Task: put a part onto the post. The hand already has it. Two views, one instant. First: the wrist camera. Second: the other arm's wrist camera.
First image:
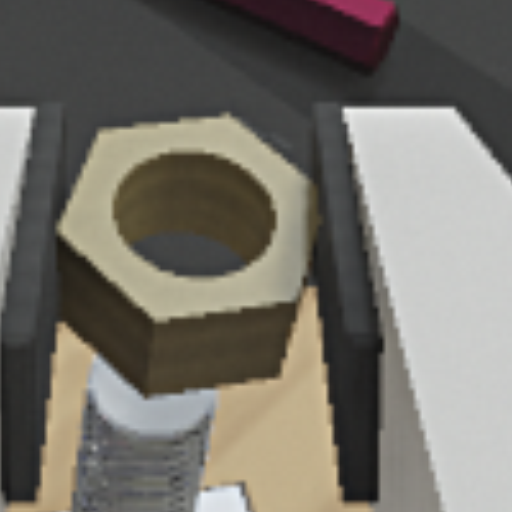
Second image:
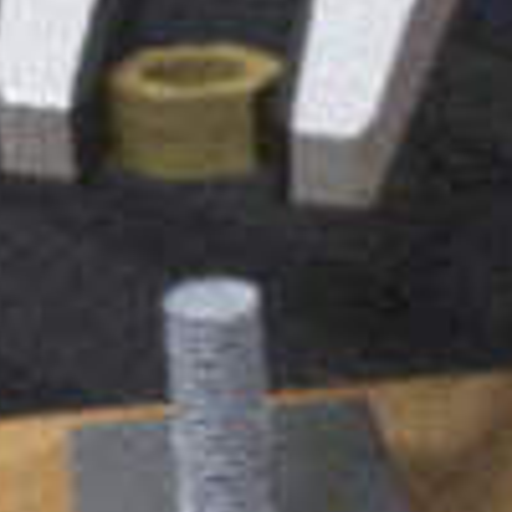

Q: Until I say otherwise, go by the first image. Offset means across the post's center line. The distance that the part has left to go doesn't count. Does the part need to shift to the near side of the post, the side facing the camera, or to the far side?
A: far
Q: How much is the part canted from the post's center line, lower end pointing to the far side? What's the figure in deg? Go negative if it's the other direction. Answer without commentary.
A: 1
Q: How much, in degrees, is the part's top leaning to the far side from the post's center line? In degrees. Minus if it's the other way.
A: -1
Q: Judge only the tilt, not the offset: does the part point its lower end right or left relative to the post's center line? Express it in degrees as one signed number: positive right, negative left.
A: 0
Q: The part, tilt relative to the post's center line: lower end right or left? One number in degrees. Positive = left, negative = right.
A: 0
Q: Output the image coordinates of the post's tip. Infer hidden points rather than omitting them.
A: (153, 381)
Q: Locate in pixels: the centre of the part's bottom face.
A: (181, 294)
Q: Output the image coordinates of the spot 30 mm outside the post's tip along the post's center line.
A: (211, 12)
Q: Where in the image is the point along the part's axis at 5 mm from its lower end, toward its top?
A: (191, 234)
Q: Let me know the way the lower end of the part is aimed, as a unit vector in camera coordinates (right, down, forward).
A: [-0.10, 0.78, 0.62]
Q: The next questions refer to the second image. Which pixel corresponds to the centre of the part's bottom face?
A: (200, 153)
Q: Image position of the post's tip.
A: (211, 296)
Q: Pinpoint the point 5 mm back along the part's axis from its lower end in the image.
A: (196, 93)
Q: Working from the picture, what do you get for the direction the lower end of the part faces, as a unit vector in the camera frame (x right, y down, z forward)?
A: [0.01, 0.89, 0.45]
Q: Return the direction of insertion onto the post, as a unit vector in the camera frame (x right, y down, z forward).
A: [0.01, 0.89, 0.46]
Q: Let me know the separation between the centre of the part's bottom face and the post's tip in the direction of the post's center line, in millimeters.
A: 11 mm
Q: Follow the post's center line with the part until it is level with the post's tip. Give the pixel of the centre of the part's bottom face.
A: (210, 284)
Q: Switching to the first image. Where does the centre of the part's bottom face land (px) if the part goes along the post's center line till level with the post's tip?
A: (161, 418)
